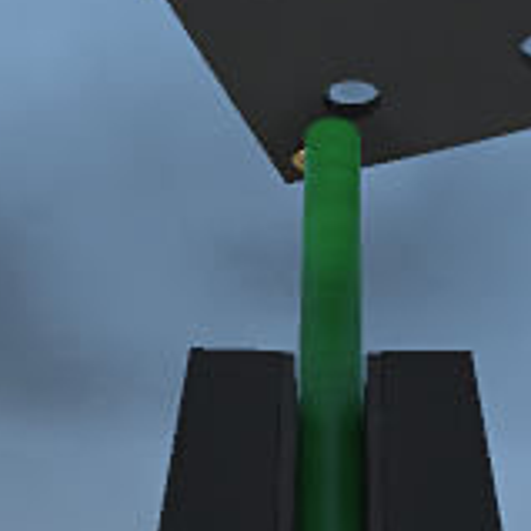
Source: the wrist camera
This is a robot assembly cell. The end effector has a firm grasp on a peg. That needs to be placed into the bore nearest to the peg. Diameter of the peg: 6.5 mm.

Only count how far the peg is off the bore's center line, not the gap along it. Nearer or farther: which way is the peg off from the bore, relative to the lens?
Farther

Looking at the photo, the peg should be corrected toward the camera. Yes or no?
Yes

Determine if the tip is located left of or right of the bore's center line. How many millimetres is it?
Left, 2.3 mm

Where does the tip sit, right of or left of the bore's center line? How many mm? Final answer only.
Left, 2.3 mm

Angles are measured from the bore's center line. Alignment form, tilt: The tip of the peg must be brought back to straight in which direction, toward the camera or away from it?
The tip must be brought back 2° toward the camera.

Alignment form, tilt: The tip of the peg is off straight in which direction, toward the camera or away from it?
The tip is off straight by 2° away from the camera.
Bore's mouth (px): (351, 100)
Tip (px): (332, 130)
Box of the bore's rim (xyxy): [321, 81, 381, 119]
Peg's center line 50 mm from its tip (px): (330, 522)
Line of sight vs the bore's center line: 49 deg
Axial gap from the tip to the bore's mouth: 3.7 mm
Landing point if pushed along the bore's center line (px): (332, 106)
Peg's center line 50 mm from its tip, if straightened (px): (331, 529)
